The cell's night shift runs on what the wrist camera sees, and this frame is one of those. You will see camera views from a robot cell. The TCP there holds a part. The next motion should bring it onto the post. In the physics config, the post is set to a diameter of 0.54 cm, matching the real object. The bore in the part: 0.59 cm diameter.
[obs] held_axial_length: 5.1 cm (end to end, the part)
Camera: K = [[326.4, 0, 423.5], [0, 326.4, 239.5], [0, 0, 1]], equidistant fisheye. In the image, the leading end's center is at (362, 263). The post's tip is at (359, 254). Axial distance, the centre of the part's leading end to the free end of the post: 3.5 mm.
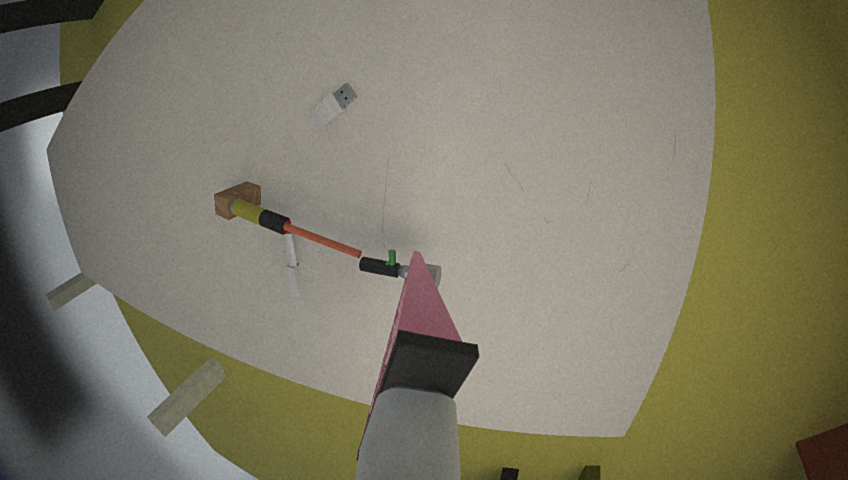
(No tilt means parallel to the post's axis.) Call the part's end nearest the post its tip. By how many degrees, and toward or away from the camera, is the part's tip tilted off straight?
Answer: 6 degrees, away from the camera.
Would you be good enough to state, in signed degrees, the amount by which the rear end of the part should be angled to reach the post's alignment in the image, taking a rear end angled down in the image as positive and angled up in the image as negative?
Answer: +9°
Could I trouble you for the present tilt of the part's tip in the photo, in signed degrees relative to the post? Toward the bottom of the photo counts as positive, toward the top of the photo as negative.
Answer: +9°
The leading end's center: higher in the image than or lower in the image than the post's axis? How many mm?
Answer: 5.1 mm lower
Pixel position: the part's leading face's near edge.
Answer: (359, 262)
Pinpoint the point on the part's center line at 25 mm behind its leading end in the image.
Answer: (397, 270)
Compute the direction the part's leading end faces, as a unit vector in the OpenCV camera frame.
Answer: [-0.95, -0.14, 0.28]
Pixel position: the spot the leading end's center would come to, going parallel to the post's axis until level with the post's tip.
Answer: (357, 261)
